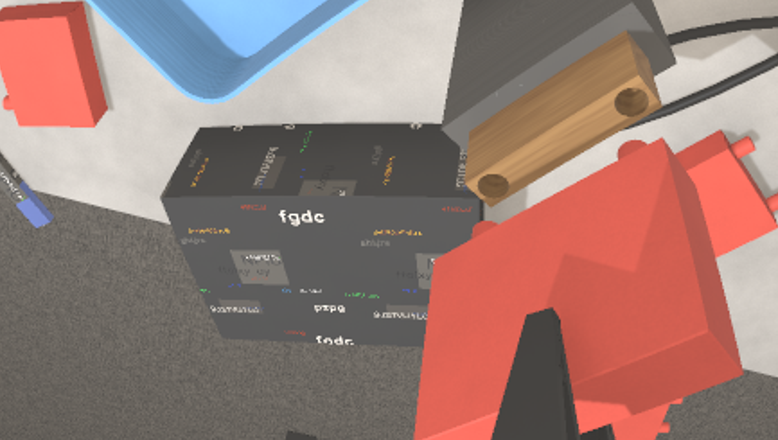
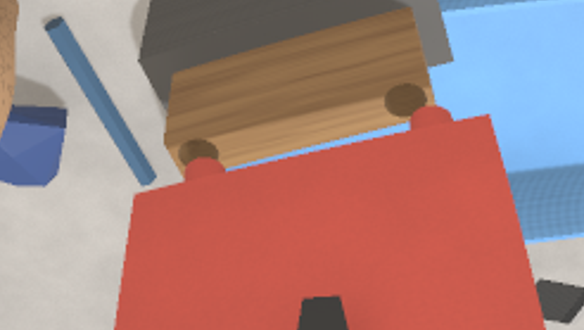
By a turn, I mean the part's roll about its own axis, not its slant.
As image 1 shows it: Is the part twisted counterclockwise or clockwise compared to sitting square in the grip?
counterclockwise
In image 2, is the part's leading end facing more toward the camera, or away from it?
away
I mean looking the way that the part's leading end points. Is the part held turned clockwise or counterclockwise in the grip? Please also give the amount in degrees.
11° counterclockwise
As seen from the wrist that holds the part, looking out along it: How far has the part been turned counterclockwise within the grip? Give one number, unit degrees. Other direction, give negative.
11
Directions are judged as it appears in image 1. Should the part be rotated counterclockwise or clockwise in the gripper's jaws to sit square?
clockwise
